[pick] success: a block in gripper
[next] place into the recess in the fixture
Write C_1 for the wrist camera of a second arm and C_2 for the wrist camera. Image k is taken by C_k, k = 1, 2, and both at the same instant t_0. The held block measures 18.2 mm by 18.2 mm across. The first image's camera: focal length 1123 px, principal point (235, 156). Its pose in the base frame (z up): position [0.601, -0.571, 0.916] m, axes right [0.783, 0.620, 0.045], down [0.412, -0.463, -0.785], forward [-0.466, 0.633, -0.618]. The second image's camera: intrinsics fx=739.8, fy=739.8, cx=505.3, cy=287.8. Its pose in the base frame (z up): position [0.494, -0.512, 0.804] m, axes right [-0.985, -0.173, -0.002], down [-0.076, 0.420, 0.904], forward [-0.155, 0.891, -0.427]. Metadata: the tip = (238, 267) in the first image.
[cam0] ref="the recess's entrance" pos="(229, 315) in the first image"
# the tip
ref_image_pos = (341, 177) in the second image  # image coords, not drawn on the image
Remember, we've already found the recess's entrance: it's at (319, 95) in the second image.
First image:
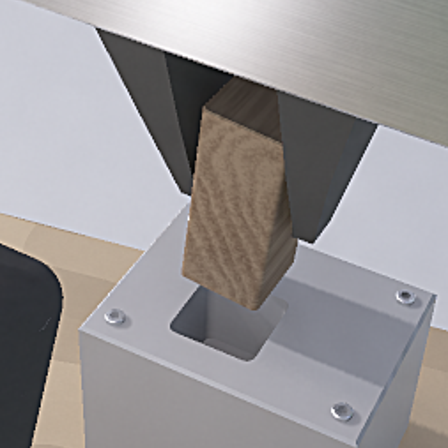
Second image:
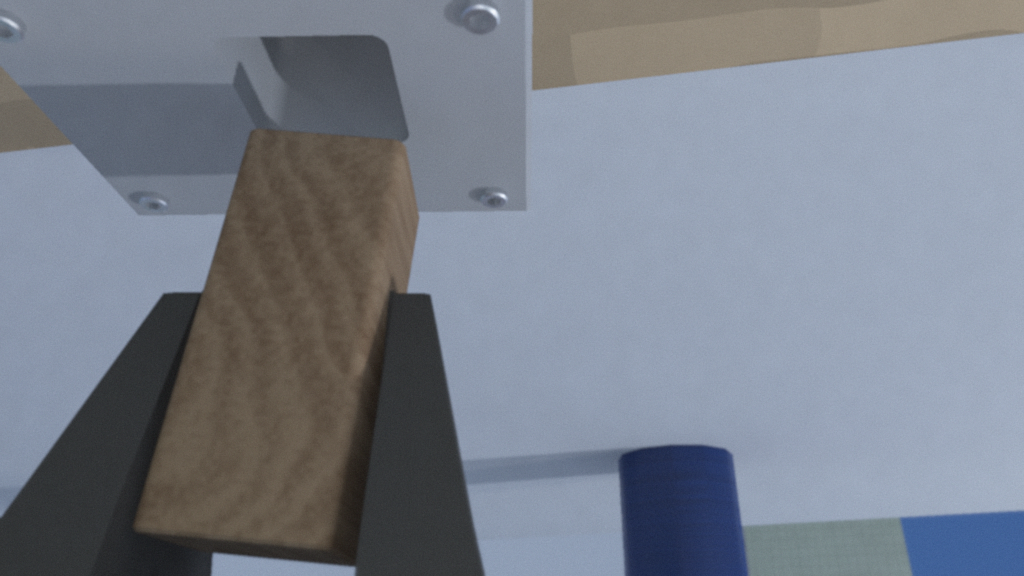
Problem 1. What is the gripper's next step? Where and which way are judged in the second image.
Swing the block's tail end 5 degrees right, pivoting on its tip. Shift the block 3.8 mm left and 5.8 mm towards the camera. Then push it straight in.
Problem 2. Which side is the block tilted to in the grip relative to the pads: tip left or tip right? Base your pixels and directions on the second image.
Right
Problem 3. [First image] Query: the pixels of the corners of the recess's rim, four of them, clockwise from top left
(210, 271), (291, 302), (251, 364), (165, 328)
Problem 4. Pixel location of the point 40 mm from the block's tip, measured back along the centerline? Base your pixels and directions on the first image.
(264, 121)
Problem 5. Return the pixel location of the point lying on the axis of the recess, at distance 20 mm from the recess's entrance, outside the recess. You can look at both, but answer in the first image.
(234, 245)
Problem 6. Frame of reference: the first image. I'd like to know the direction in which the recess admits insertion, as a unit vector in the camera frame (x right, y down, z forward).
[-0.05, 0.78, 0.62]
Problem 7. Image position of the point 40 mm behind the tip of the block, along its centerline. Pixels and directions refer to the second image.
(267, 504)
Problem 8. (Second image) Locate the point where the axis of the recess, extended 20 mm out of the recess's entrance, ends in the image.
(299, 240)
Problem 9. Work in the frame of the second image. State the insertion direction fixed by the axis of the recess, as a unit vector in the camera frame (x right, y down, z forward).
[0.00, -0.90, 0.43]
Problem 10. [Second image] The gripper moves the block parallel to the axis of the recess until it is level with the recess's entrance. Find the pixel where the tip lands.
(346, 129)
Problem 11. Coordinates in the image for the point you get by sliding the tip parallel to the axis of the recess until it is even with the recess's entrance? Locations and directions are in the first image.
(236, 292)
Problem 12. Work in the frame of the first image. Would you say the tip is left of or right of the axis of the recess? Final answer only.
Right
